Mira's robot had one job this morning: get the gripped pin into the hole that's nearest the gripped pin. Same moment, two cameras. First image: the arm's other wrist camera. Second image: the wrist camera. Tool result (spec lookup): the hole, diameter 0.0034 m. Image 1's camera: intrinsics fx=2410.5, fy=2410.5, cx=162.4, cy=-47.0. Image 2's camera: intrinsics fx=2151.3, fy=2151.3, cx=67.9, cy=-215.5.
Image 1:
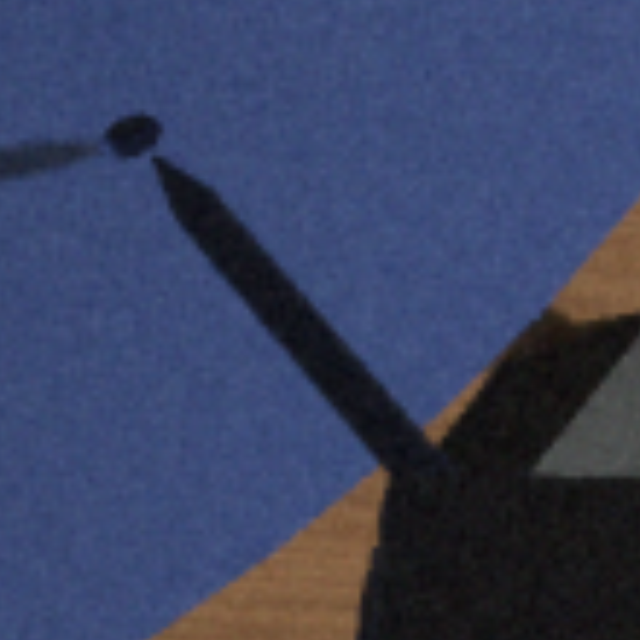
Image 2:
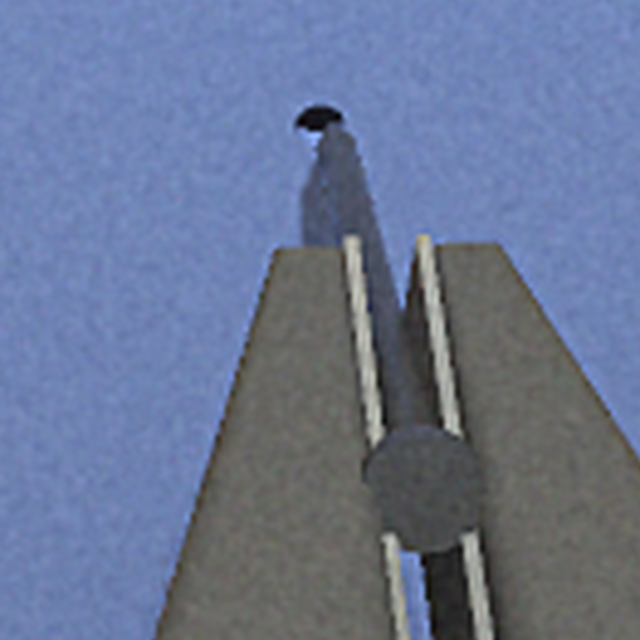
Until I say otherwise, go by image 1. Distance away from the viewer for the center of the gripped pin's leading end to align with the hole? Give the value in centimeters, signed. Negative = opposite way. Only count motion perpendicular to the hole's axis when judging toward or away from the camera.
-0.08

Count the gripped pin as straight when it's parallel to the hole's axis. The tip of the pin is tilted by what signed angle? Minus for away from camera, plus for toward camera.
+4°

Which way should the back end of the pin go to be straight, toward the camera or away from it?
Toward the camera, by 4°.
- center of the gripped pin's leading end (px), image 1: (154, 157)
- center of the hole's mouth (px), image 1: (131, 136)
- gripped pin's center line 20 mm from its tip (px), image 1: (383, 426)
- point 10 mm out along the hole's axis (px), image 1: (187, 282)
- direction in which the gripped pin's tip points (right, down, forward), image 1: [-0.55, -0.59, 0.59]
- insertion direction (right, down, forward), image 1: [-0.28, -0.67, 0.68]
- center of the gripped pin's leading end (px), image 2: (331, 125)
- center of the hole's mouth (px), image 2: (319, 125)
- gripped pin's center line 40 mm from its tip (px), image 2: (410, 445)
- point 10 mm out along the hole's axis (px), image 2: (335, 228)
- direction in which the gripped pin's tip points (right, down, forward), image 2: [0.03, -0.21, 0.98]
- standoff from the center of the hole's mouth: 0.12 cm
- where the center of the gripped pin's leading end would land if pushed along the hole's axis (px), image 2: (329, 114)
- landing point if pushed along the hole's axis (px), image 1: (147, 141)
